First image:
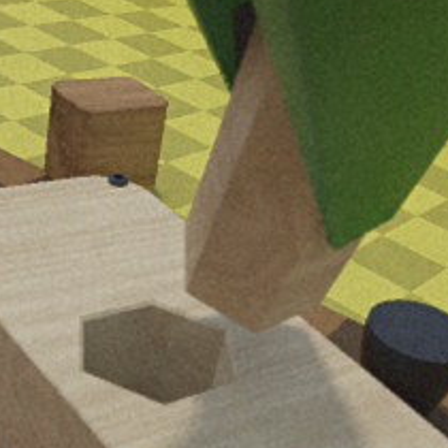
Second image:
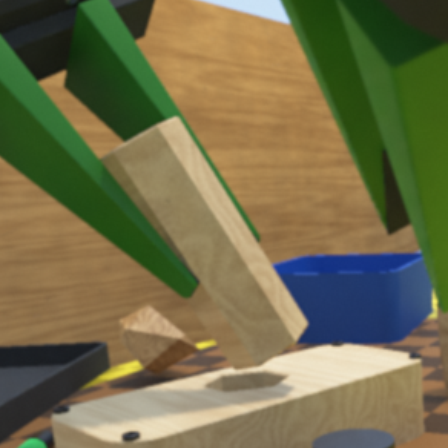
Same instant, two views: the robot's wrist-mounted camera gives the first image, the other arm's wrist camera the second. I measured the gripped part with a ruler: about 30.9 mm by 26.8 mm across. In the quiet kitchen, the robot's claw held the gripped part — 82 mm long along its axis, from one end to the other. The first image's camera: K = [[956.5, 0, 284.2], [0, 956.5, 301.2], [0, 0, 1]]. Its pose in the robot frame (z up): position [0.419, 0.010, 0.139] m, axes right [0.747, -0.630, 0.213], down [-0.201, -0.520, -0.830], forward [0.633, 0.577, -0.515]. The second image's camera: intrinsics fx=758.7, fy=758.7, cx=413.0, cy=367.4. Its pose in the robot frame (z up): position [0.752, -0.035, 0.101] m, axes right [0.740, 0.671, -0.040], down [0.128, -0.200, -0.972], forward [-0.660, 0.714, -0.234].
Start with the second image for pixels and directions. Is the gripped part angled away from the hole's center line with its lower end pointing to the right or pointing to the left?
right
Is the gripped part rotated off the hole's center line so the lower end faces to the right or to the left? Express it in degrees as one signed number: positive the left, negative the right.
-27
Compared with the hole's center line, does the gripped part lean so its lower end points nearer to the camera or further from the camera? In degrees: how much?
further, 4°
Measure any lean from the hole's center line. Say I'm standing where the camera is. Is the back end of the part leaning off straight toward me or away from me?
Toward
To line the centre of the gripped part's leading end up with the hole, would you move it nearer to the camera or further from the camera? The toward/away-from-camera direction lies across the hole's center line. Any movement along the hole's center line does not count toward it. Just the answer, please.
further
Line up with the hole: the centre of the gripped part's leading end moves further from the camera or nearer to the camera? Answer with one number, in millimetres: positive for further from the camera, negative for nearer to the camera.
15.9
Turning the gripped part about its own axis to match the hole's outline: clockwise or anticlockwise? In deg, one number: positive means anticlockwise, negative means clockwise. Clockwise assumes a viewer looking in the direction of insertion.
0
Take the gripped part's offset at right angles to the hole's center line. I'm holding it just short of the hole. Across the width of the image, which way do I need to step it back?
To the left.
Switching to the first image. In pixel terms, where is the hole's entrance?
(158, 348)
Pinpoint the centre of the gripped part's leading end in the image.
(251, 266)
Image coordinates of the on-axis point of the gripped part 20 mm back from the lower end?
(279, 209)
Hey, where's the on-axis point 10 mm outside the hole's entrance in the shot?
(165, 305)
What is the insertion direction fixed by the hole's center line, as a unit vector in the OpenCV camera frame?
[-0.21, 0.83, 0.52]
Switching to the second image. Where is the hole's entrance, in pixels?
(245, 380)
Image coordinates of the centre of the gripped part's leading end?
(272, 347)
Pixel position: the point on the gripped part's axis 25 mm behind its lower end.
(233, 288)
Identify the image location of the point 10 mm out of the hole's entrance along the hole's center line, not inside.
(243, 354)
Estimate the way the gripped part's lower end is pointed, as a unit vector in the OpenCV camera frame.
[0.47, 0.81, 0.35]
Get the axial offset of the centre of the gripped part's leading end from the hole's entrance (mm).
14.9 mm
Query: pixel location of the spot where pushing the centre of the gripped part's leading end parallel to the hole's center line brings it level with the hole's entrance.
(275, 387)
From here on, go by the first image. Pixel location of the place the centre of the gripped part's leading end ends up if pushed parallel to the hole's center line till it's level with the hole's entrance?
(237, 328)
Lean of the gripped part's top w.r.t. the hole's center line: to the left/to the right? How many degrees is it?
right, 6°
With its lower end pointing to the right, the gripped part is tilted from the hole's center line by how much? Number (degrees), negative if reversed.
-6
